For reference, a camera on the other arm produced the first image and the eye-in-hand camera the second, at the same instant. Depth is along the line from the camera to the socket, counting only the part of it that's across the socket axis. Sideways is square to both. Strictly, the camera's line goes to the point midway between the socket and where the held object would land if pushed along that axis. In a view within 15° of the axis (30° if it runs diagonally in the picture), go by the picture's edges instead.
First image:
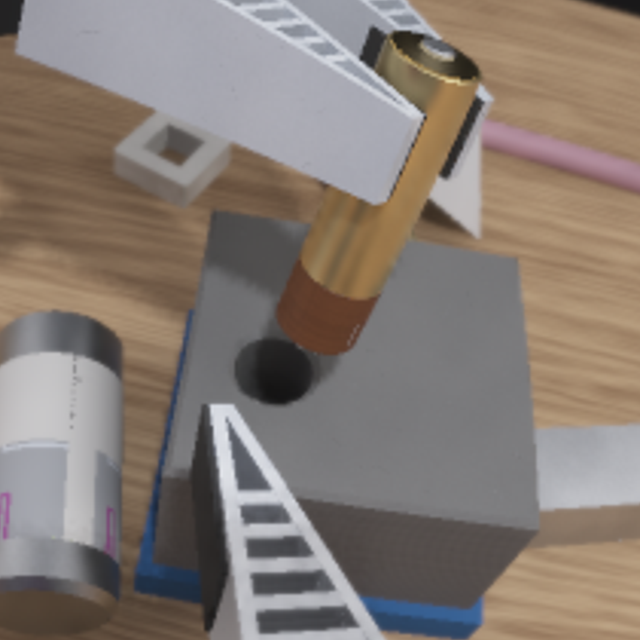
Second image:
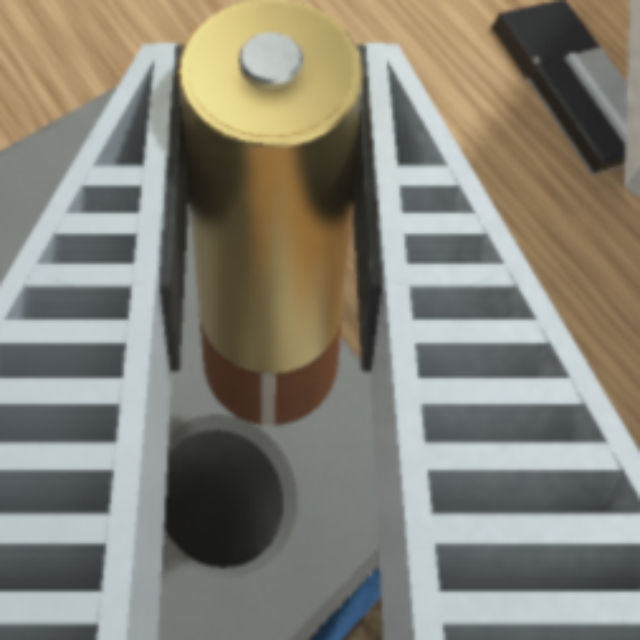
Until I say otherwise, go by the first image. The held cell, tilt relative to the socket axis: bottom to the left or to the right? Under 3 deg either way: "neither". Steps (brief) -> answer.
Bottom at (316, 325)
50 mm back along its center line: (435, 54)
If it were straight, that would be at (378, 77)
The difference has a component of 55.5 px to the right
At about 7.62 px/mm, that's 55.5 / 7.62 = 7.3 mm
Its back end leans asin(7.3 / 50) = 8° that way, so its bottom points to the left
Answer: Left
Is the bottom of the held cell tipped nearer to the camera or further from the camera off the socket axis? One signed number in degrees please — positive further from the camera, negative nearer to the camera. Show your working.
Bottom at (316, 325)
50 mm back along its center line: (435, 54)
If it were straight, that would be at (378, 77)
The difference has a component of 47.2 px further from the camera
At about 4.3 px/mm, that's 47.2 / 4.3 = 11.0 mm
Its back end leans asin(11.0 / 50) = 13° that way, so its bottom points nearer to the camera
Answer: -13
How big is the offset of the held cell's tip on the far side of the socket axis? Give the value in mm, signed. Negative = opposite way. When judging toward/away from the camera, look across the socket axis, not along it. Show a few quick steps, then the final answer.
The first image: bottom at (316, 325), socket at (274, 366)
The second image: bottom at (270, 359), socket at (223, 492)
Let g be the gap along the axis, d the offset away from the first image's camera, and s the offset to the right in the first image
s ≈ 5.1 mm
In the first image it looks 8.1 mm out along the axis: 0.59 g + 0.81 d - 0.02 s = 8.1
In the second image it looks 13.1 mm out along the axis: 0.41 g - 0.84 d + 0.35 s = 13.1
Solving: g = 19.4 mm, d = -4.0 mm
Answer: -4.0
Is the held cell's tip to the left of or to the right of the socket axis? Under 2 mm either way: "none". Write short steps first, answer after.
Bottom at (316, 325), socket at (274, 366)
Gap along the axis ≈ 19.3 mm
Pushed straight in, it lands at (297, 391)
Its miss has a component of 28.0 px to the right
Scale that way ≈ 5.49 px/mm
Offset = 28.0 / 5.49 = 5.1 mm
Answer: Right
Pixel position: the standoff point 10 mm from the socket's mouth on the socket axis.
(282, 333)
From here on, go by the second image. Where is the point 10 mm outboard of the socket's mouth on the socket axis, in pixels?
(245, 456)
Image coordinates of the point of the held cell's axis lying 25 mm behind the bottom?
(270, 234)
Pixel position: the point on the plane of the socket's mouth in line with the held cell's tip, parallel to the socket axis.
(226, 433)
